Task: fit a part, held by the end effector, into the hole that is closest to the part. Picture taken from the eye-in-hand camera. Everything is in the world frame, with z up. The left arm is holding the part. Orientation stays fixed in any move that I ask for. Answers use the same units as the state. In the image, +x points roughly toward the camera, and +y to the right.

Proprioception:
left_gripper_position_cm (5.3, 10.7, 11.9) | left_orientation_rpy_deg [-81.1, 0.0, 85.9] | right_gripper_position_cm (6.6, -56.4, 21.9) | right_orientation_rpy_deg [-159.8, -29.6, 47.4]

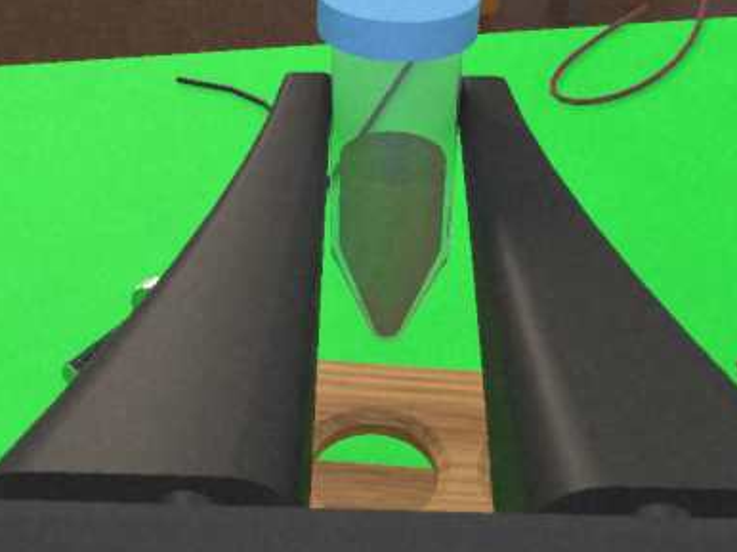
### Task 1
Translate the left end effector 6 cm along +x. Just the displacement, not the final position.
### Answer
(6.0, 0.0, 0.0)

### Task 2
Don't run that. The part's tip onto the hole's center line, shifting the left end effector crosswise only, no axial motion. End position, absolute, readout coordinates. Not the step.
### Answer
(5.4, 10.5, 11.9)
